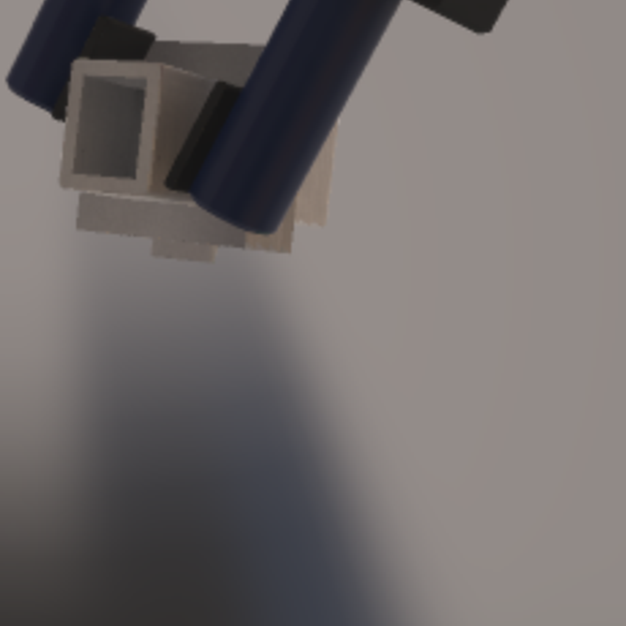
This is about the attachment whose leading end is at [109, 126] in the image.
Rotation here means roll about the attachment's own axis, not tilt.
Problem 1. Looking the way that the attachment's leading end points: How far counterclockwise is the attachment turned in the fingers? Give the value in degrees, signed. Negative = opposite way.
-23
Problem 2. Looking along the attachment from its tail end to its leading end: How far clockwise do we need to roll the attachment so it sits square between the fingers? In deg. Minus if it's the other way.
-23
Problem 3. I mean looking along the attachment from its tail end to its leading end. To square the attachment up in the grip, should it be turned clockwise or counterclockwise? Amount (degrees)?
counterclockwise, 23°
